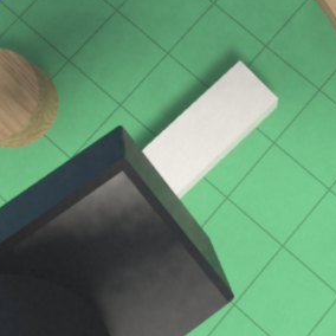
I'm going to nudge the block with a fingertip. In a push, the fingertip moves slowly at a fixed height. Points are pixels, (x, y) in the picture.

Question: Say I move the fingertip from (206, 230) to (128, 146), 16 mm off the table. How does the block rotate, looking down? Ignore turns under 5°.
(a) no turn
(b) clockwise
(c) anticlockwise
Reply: b
